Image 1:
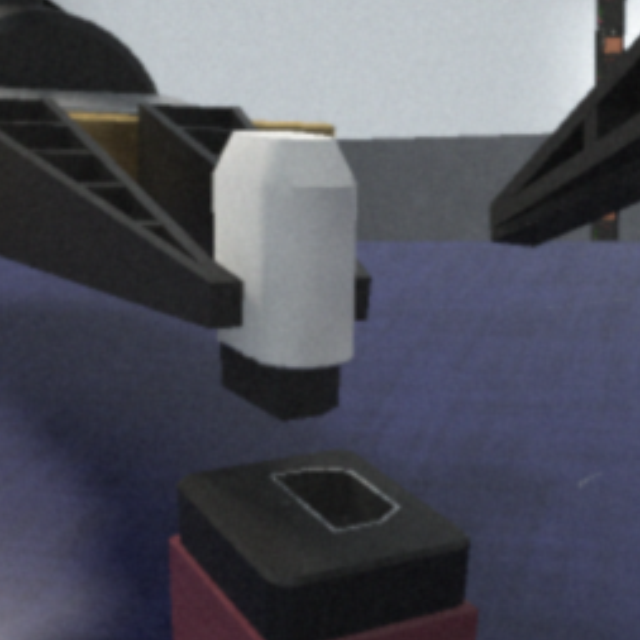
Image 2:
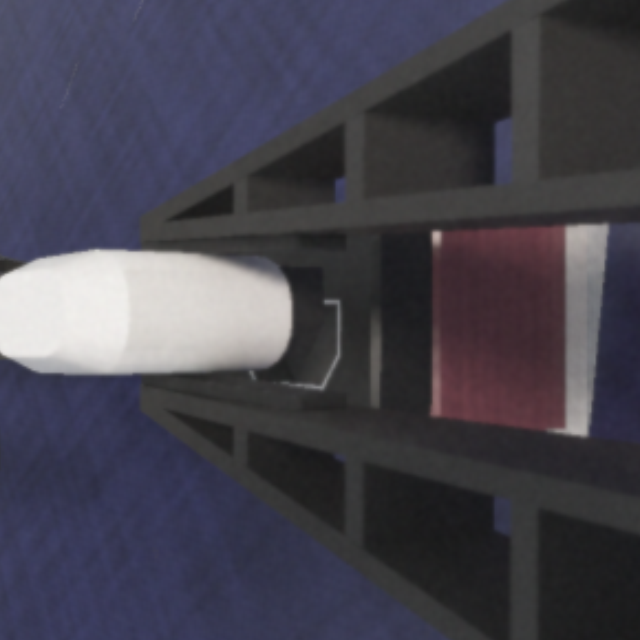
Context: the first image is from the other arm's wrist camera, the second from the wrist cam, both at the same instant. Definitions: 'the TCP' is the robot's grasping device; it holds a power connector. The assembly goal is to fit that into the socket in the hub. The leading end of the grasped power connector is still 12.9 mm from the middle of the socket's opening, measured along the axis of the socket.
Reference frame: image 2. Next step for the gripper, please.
Swing the power connector's tail end 3.0° further from the camera, pivoting on its leading end. Shift the power connector 4.2 mm toward the bottom of the picture and 11.4 mm further from the camera. Then push it straight in.
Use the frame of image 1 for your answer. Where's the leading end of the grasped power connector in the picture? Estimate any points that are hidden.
[283, 399]
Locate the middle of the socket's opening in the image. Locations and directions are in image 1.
[337, 495]
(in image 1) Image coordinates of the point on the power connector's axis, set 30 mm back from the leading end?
[283, 203]
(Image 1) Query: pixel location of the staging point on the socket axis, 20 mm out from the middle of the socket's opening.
[341, 373]
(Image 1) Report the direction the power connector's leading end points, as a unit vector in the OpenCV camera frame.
[-0.03, 0.92, 0.39]
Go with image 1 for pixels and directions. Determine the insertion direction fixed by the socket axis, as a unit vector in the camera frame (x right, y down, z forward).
[-0.04, 0.90, 0.44]
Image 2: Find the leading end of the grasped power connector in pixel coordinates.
[270, 314]
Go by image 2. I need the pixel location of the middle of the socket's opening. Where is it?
[288, 343]
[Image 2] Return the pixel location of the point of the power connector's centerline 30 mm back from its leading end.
[90, 313]
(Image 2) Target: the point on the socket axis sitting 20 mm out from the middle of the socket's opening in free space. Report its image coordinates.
[181, 342]
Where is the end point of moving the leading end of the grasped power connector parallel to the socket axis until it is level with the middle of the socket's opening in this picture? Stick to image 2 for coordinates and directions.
[339, 316]
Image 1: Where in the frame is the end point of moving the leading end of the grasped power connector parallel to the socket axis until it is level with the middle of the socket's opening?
[282, 473]
